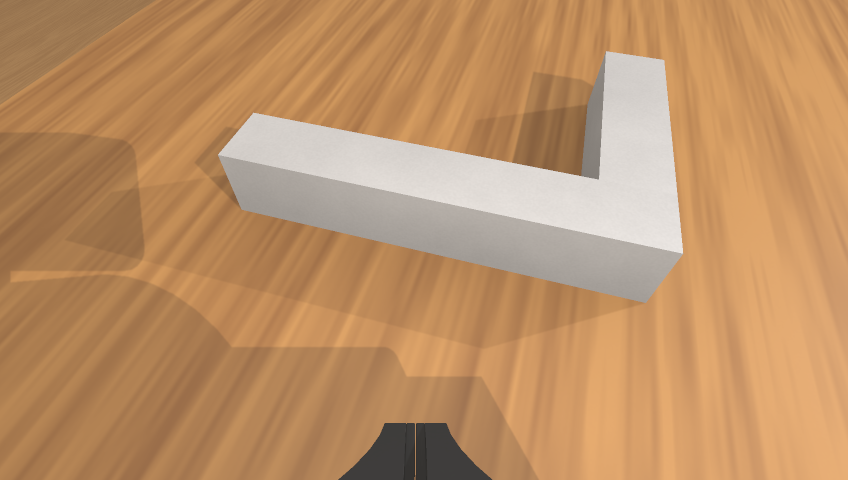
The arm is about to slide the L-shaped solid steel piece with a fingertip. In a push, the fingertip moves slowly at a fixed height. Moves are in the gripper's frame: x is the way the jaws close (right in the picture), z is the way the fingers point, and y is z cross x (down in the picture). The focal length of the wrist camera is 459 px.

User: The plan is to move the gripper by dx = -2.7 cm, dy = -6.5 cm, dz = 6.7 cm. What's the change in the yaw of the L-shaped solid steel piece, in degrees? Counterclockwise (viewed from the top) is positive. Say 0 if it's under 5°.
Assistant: -19
